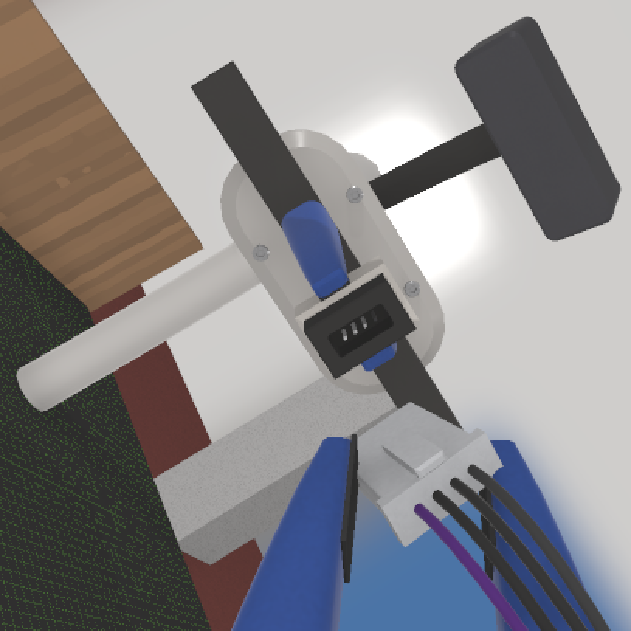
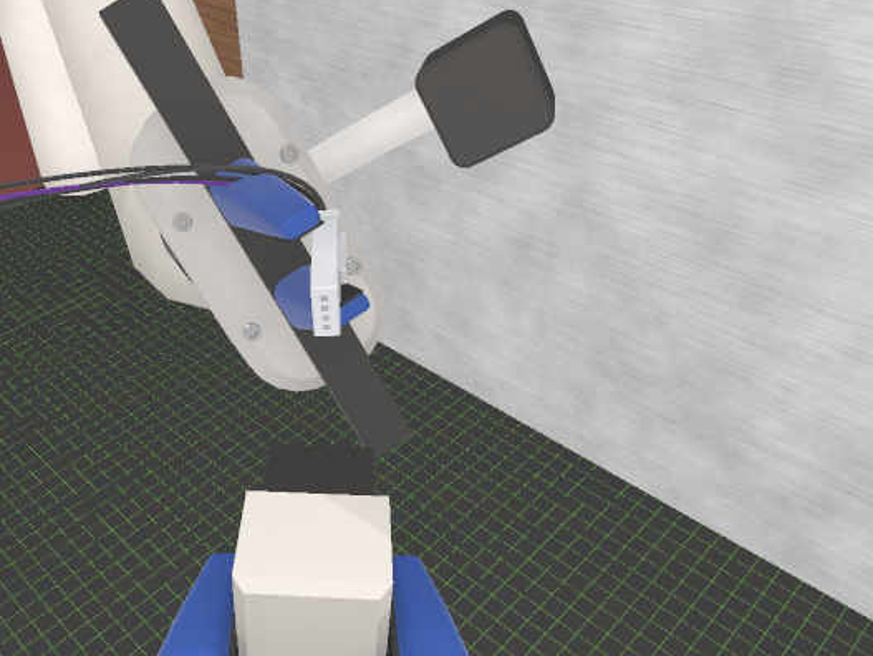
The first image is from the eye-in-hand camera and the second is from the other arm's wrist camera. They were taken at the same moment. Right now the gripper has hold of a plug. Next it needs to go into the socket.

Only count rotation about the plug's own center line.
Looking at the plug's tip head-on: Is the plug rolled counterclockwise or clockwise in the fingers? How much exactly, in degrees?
30° clockwise
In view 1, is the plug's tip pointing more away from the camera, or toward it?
Away
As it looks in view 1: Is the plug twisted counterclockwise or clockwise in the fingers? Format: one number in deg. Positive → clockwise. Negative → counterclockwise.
-30
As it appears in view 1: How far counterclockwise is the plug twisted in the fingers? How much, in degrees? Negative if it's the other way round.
+30
